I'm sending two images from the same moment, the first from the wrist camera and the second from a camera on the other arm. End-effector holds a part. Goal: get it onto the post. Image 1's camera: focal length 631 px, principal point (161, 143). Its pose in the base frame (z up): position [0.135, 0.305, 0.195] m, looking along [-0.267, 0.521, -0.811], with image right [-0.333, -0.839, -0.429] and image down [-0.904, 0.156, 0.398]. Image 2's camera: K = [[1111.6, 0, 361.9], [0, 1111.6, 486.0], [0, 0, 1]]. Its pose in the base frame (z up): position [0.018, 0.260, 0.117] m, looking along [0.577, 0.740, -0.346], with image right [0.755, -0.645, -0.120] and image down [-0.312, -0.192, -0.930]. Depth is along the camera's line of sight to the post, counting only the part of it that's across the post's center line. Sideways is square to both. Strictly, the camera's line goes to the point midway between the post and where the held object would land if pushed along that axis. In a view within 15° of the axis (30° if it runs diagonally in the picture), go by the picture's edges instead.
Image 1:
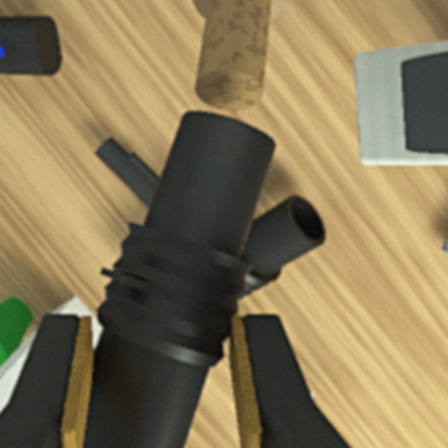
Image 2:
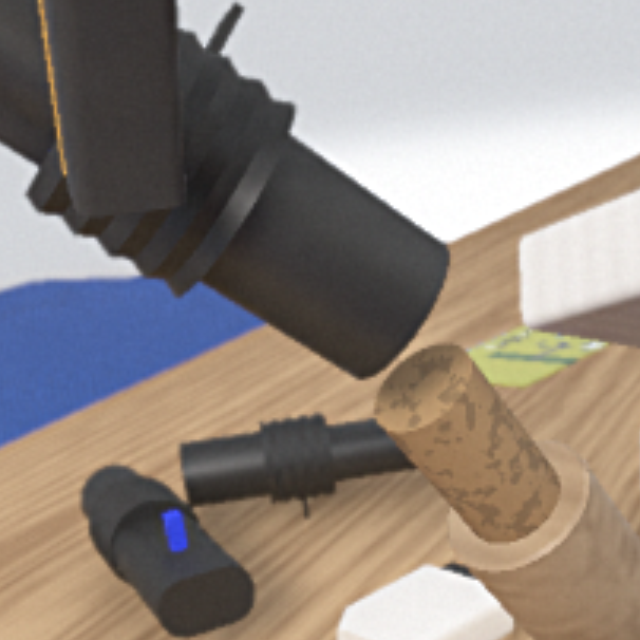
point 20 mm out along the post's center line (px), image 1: (217, 177)
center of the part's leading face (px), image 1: (229, 129)
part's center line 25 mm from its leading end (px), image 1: (186, 255)
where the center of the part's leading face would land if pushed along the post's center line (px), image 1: (235, 81)
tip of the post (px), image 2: (421, 386)
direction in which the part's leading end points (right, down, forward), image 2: [0.80, 0.46, 0.37]
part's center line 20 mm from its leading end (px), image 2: (254, 215)
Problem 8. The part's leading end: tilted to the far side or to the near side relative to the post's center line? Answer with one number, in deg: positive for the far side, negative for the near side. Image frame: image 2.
-13
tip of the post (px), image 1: (228, 91)
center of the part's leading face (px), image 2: (400, 311)
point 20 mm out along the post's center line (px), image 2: (331, 274)
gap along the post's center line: 11.3 mm
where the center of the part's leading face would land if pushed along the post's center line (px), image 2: (448, 373)
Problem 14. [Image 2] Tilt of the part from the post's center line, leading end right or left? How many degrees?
18° right
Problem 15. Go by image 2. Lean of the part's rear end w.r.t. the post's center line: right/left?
left
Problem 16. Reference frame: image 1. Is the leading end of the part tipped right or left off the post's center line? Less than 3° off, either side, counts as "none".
right
